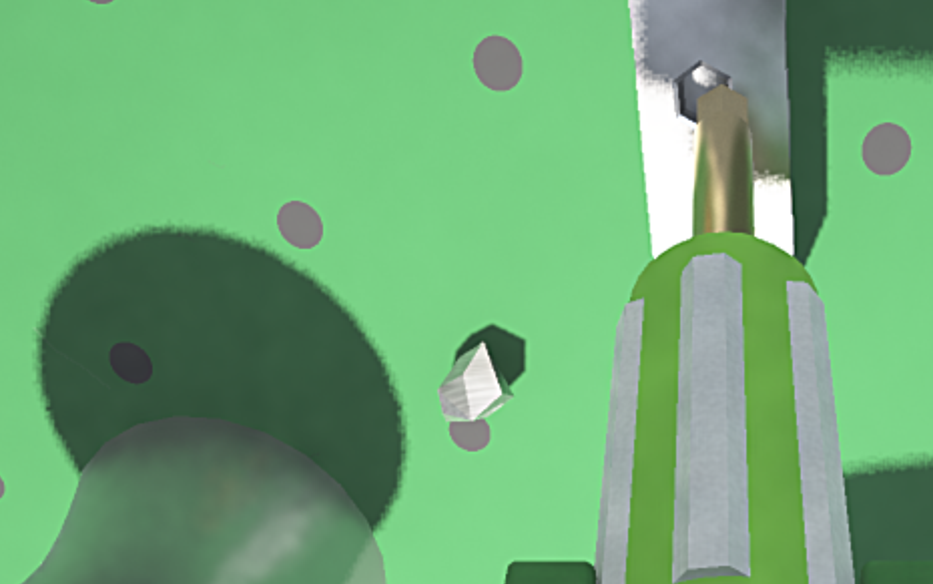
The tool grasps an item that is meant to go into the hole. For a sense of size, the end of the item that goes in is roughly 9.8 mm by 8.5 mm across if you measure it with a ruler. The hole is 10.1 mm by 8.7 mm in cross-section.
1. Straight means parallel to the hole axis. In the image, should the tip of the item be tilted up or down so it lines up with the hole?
down

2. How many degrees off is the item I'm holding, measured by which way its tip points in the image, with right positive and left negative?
-3°

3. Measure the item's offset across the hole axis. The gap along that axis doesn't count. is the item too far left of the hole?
no

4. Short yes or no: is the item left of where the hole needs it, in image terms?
No

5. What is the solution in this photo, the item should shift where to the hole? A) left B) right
A

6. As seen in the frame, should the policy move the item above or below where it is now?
Above

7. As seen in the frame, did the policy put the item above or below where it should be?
Below

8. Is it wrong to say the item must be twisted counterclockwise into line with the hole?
No

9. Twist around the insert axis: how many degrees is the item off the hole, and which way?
4°, clockwise
